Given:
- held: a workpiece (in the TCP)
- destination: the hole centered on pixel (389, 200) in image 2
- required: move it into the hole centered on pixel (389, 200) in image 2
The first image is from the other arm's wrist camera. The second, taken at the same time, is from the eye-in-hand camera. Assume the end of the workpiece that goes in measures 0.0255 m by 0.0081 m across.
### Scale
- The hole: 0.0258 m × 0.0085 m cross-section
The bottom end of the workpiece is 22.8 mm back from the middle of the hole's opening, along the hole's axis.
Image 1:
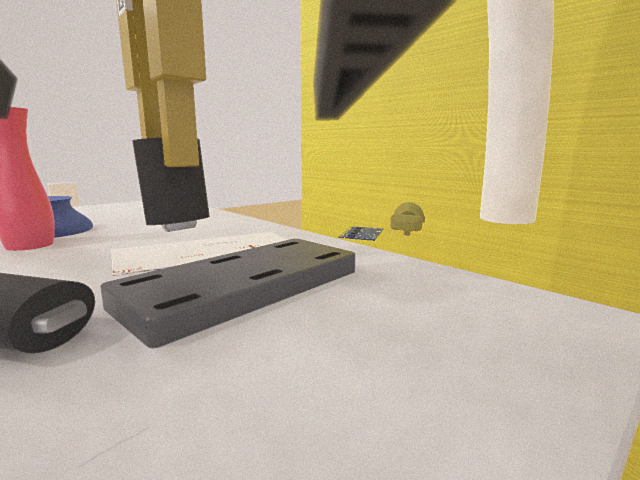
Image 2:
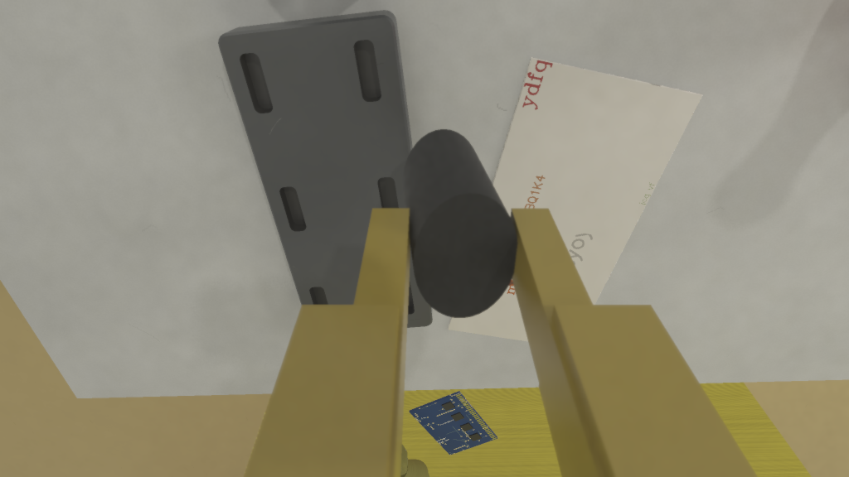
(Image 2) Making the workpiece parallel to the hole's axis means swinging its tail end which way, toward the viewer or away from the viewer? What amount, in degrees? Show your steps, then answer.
Leading end at x=439, y=176
50 mm back along its center line: x=457, y=234
If it were straight, that would be at x=443, y=238
The difference has a component of 3.7 px toward the viewer
At about 2.47 px/mm, that's 3.7 / 2.47 = 1.5 mm
Its tail end leans asin(1.5 / 50) = 2° that way, so its leading end points away from the viewer
Answer: away, 2°

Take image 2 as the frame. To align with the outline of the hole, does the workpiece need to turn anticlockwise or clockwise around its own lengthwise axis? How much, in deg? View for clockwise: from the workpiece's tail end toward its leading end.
anticlockwise, 6°

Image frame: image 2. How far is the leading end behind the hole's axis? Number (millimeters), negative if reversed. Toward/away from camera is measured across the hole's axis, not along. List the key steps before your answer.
Image 2: leading end at x=439, y=176, hole at x=389, y=200
Image 1: leading end at x=180, y=229, hole at x=225, y=259
Let g be the gap along the axis, d the offset away from image 2's camera, and s the offset to the right in image 2
s ≈ 23.0 mm
In image 2 it looks -13.3 mm out along the axis: 0.47 g + 0.88 d - 0.09 s = -13.3
In image 1 it looks 25.2 mm out along the axis: 0.96 g + 0.11 d + 0.26 s = 25.2
Solving: g = 22.9 mm, d = -25.0 mm
Answer: -25.0

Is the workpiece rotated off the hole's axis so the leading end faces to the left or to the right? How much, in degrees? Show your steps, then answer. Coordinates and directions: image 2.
Leading end at x=439, y=176
50 mm back along its center line: x=457, y=234
If it were straight, that would be at x=443, y=238
The difference has a component of 13.7 px to the right
At about 2.91 px/mm, that's 13.7 / 2.91 = 4.7 mm
Its tail end leans asin(4.7 / 50) = 5° that way, so its leading end points to the left
Answer: left, 5°

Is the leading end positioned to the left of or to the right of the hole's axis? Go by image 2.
right

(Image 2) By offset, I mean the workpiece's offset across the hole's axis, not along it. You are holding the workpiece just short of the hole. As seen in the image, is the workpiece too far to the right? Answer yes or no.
Yes

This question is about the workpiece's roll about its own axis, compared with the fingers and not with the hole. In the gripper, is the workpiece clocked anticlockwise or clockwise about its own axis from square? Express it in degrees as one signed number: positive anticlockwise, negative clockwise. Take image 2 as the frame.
0
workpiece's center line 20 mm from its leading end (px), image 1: x=176, y=203
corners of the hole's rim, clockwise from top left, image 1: x=207, y=262, x=236, y=255, x=243, y=257, x=213, y=264
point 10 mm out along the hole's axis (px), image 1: x=225, y=247
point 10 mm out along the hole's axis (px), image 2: x=387, y=210
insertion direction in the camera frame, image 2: [0.00, -0.53, 0.85]
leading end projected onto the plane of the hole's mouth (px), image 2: x=438, y=156
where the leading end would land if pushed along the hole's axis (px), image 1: x=183, y=258

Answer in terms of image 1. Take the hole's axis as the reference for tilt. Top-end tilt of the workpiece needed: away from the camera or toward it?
The top end needs tilting 5° toward the camera.

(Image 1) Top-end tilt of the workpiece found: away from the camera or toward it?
The top end is tilted 5° away from the camera.
